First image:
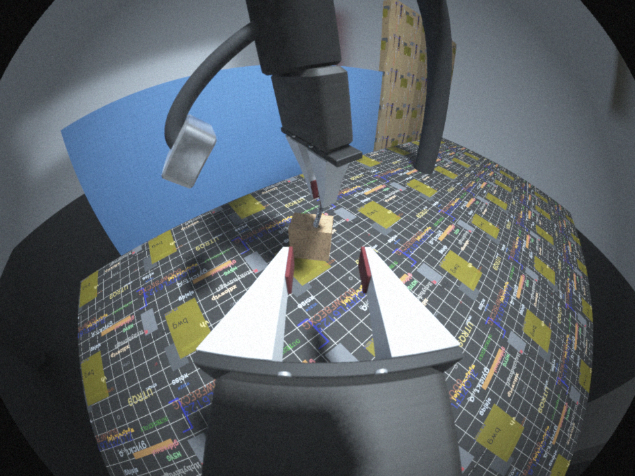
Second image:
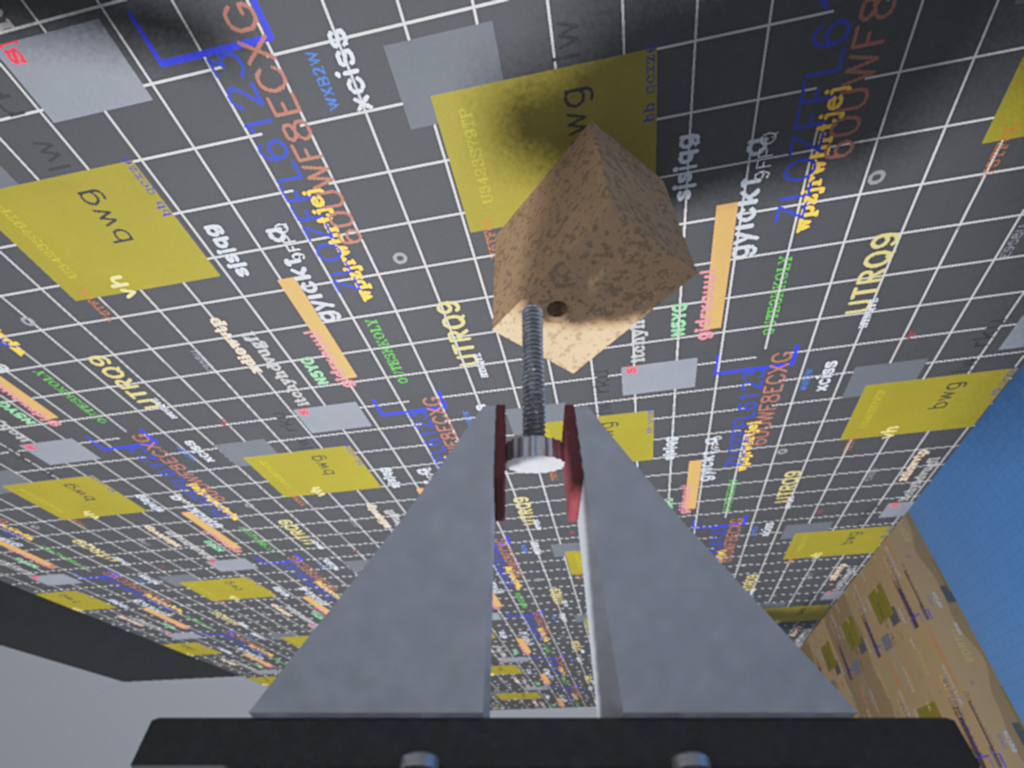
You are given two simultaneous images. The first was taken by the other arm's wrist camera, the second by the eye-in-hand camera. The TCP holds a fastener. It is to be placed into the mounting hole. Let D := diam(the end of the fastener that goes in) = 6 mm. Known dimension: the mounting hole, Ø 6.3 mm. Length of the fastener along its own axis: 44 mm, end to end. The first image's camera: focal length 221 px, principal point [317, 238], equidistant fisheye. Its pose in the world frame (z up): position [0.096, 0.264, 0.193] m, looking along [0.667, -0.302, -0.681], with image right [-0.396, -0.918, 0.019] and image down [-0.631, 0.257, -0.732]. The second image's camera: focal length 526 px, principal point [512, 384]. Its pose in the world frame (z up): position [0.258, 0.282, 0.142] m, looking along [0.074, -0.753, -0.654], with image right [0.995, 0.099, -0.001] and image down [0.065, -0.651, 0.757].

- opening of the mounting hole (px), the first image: [317, 225]
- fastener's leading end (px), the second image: [532, 310]
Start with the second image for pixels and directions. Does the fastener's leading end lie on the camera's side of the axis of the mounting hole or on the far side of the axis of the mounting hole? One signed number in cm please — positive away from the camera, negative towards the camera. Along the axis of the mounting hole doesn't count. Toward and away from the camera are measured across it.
-0.80
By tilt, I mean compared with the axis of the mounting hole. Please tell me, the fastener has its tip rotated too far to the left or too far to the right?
Too far to the right.
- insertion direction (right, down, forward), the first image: [-0.02, 0.73, 0.68]
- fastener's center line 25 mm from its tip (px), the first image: [321, 207]
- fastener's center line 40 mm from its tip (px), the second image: [534, 450]
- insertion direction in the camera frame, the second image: [0.00, -0.76, 0.65]
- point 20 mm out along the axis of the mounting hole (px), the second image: [561, 362]
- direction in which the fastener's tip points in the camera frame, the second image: [0.00, -0.91, 0.42]
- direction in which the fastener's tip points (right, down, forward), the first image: [-0.26, 0.79, 0.56]
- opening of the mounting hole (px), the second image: [557, 312]
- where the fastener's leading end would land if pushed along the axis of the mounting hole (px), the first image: [315, 231]
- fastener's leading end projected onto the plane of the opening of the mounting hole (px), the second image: [531, 292]
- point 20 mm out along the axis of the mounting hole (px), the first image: [317, 212]
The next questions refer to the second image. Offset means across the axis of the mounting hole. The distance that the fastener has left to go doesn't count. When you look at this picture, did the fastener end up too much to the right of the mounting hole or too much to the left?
left
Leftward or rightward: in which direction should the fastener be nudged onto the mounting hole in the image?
Rightward
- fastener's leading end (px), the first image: [315, 226]
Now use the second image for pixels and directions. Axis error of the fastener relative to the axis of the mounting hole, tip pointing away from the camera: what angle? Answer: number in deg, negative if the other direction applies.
-16
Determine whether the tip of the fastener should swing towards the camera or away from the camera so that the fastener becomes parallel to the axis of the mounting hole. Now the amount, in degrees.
away, 16°
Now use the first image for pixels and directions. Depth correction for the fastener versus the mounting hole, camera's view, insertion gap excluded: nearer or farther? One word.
farther
